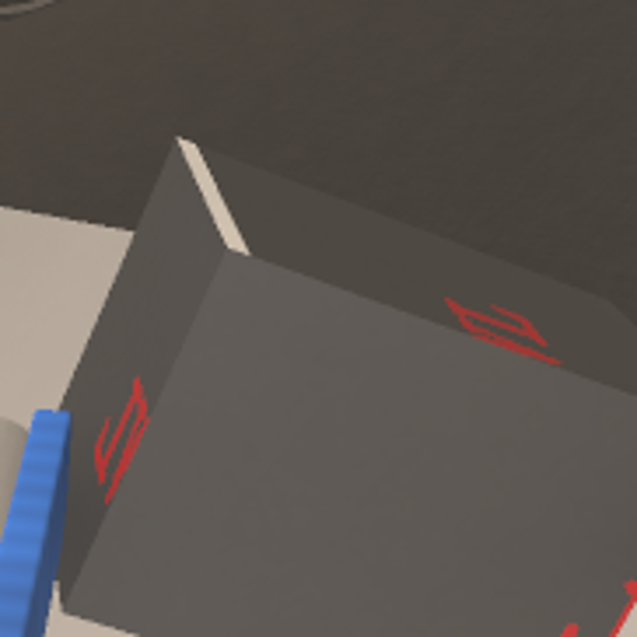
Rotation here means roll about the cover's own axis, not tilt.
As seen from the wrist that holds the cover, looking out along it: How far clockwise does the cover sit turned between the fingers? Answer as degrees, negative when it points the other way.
19
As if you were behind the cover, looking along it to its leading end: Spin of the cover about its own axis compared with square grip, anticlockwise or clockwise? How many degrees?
19° clockwise
